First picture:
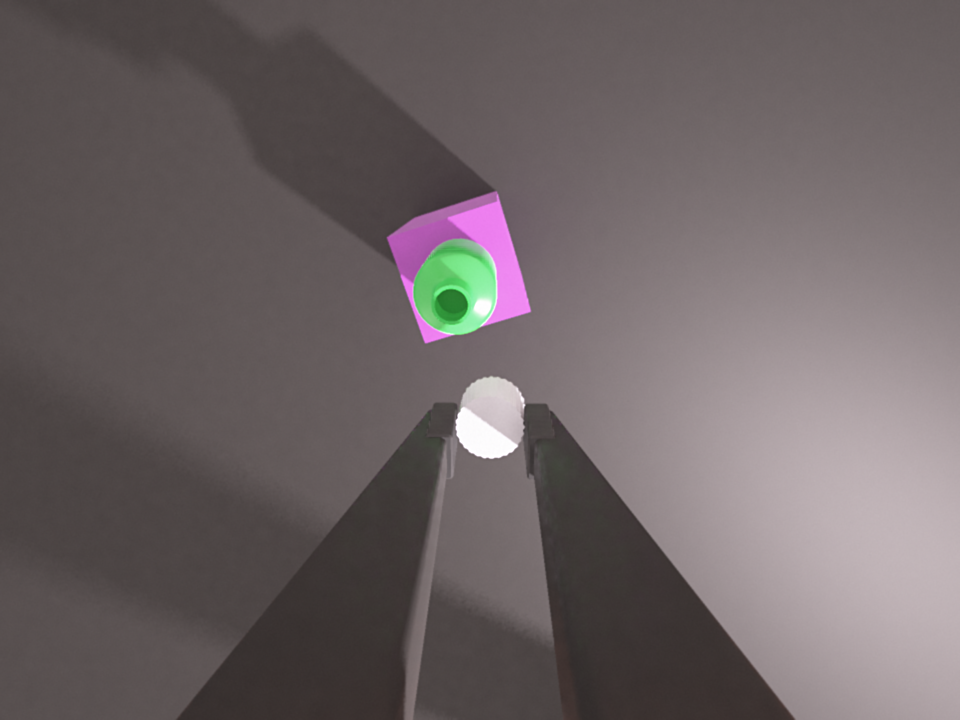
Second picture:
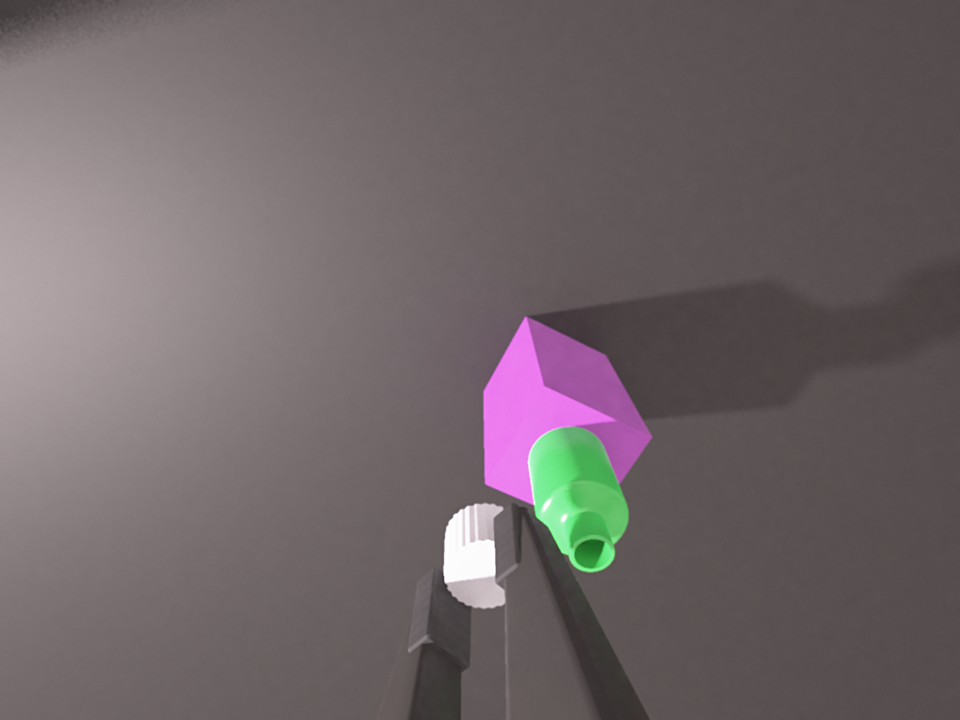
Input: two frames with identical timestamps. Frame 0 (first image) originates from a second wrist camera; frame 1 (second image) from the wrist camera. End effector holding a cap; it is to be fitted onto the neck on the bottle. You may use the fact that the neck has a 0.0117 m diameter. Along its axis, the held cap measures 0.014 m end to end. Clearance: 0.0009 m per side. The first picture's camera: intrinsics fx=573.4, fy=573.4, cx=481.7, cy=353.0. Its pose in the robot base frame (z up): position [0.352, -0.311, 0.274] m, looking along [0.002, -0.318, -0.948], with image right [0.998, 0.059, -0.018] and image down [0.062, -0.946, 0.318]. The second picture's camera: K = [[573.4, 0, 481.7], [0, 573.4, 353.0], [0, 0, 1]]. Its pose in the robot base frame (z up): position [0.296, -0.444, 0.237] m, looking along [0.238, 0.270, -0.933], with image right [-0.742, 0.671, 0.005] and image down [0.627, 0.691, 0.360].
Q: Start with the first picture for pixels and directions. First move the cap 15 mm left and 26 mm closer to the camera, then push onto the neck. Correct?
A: Not yet. Tilt the cap's tail end 3° right, pivoting on its leading end. Then make that move, and slide it straight on.
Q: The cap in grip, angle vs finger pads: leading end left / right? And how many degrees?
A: 3° right
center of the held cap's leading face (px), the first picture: (492, 406)
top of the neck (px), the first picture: (451, 305)
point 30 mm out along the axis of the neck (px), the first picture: (442, 336)
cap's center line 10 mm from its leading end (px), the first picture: (490, 421)
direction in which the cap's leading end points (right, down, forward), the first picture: [0.07, -0.32, 0.94]
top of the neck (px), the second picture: (592, 554)
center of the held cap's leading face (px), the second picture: (483, 535)
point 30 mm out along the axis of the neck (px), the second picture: (618, 652)
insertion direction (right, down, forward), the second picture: [0.00, -0.36, 0.93]
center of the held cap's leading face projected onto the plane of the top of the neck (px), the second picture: (483, 518)
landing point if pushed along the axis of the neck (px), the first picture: (492, 397)
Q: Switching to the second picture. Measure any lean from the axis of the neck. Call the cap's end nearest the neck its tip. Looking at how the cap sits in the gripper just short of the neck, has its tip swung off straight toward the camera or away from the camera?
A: Its tip has swung 2° away from the camera.
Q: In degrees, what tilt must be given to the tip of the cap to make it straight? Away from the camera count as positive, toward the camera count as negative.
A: -2°
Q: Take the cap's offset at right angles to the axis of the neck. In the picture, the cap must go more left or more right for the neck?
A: More right
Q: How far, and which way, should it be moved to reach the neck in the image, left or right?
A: 26 mm right
